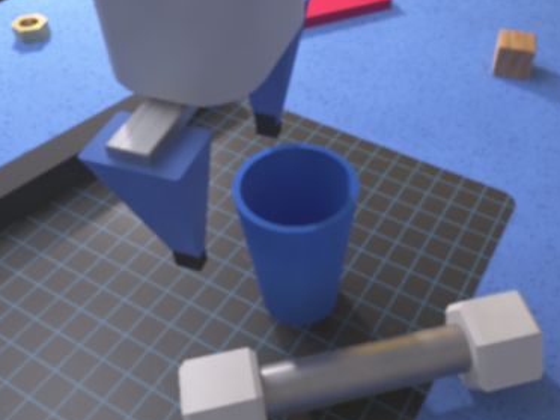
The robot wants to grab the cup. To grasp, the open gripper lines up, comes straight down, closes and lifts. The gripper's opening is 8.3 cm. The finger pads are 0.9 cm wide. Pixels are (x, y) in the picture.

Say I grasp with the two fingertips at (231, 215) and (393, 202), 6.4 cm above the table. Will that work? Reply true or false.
true
